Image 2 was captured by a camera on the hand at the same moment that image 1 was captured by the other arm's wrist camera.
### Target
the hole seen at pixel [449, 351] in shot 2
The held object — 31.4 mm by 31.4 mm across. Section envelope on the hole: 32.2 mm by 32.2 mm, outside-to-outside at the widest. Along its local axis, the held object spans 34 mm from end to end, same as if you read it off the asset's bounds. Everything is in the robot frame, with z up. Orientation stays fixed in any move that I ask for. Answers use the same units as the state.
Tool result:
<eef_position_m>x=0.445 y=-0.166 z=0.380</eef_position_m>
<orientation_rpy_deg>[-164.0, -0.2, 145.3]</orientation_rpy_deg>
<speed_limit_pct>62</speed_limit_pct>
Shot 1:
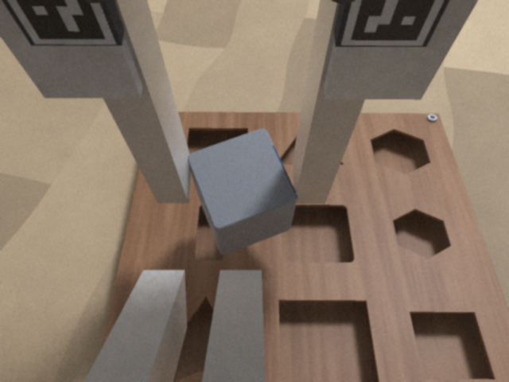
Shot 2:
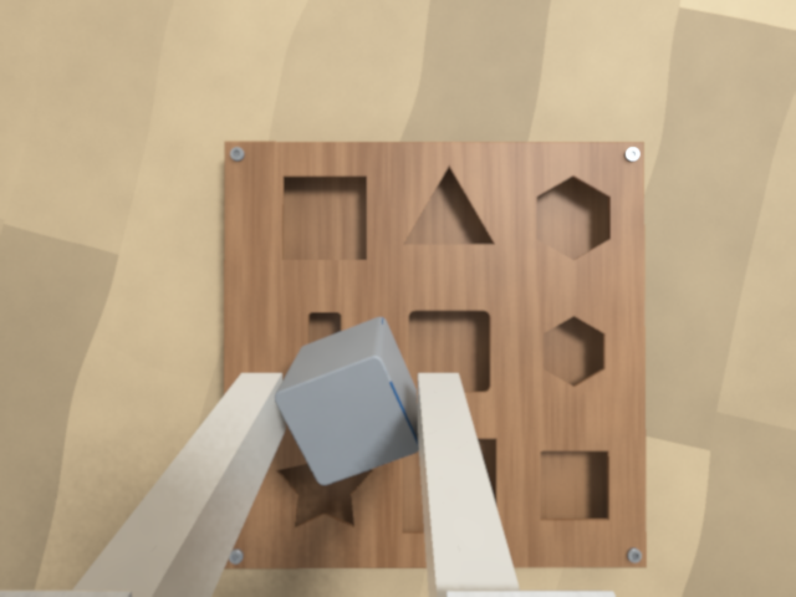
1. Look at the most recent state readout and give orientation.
[-164.0, -0.2, 145.3]
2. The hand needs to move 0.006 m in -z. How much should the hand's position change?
x=0.000 y=0.000 z=-0.006
